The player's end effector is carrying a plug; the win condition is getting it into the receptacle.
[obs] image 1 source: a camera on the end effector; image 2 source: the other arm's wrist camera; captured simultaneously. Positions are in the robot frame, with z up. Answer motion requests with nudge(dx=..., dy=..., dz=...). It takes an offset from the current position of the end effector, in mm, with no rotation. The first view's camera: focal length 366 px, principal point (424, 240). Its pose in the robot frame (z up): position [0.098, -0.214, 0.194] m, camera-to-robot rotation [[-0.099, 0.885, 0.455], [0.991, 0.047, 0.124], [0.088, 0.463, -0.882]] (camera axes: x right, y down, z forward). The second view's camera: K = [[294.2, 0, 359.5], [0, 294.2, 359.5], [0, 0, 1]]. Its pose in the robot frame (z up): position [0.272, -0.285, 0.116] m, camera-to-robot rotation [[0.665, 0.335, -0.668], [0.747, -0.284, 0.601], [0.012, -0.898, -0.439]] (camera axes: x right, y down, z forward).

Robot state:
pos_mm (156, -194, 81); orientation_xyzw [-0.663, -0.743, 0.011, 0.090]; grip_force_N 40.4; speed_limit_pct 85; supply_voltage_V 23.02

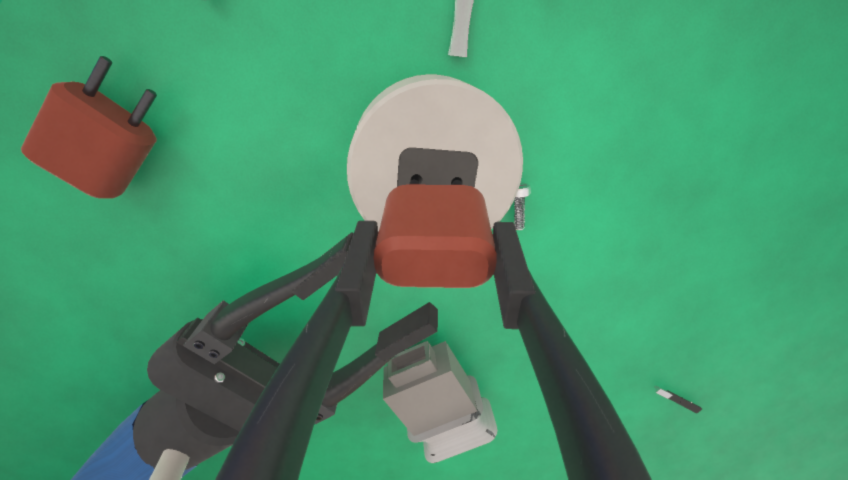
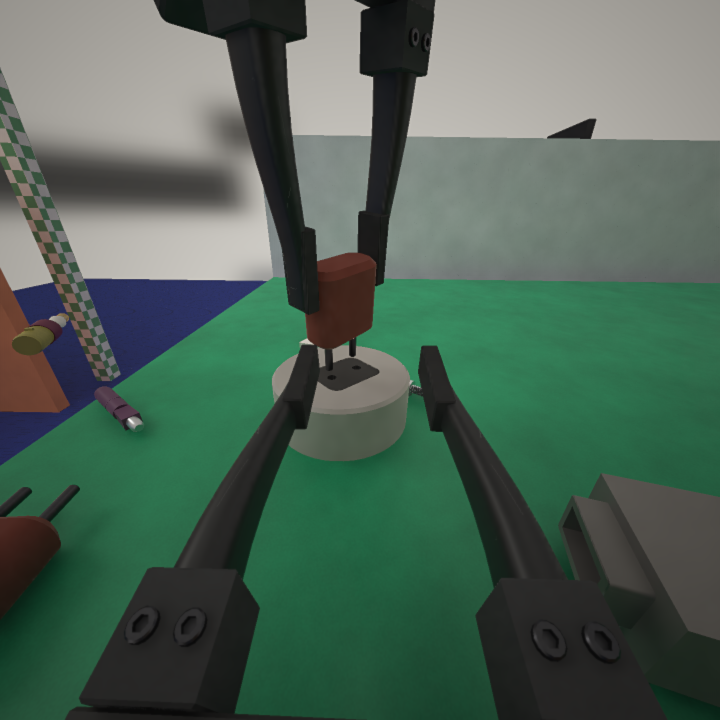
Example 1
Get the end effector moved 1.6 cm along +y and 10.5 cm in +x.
nudge(dx=105, dy=16, dz=0)

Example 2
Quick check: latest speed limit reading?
85%
